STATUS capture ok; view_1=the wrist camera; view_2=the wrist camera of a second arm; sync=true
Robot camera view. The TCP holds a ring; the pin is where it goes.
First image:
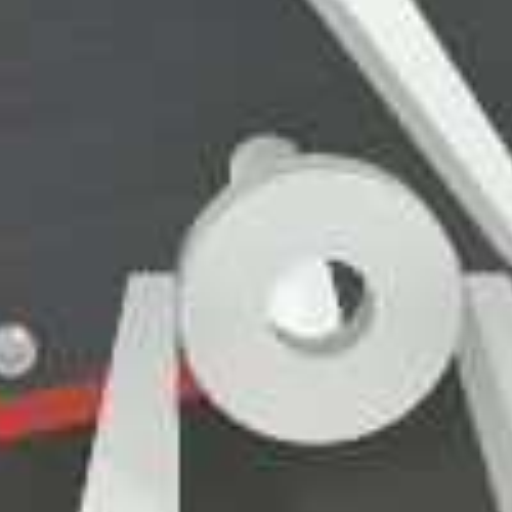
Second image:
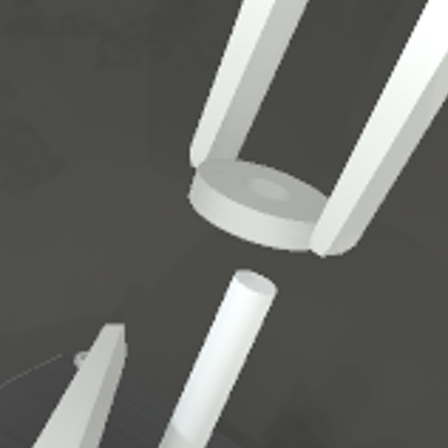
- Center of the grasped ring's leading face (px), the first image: (313, 288)
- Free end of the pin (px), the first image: (297, 321)
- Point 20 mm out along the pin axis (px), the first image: (318, 425)
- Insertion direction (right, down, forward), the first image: [-0.02, -0.29, 0.96]
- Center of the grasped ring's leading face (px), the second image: (257, 217)
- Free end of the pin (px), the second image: (255, 282)
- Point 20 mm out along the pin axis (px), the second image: (305, 172)
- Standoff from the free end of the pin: 0.0126 m
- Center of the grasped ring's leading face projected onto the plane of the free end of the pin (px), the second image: (226, 288)
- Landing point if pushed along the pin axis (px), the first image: (299, 231)
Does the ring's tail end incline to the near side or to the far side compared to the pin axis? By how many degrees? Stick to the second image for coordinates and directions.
1 degree to the near side
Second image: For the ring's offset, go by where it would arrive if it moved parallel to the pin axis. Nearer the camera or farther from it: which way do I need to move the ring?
Farther from it.
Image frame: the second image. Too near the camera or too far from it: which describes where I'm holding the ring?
Too near the camera.
